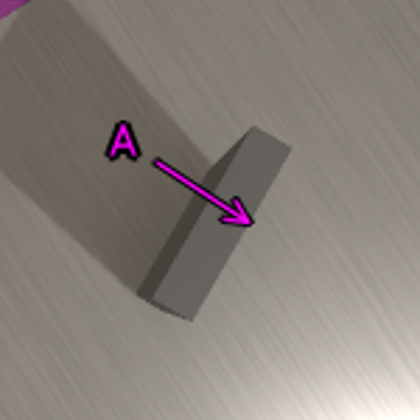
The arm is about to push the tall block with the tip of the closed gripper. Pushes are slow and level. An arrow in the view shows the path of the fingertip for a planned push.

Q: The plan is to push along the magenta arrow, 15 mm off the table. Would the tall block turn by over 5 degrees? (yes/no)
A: yes
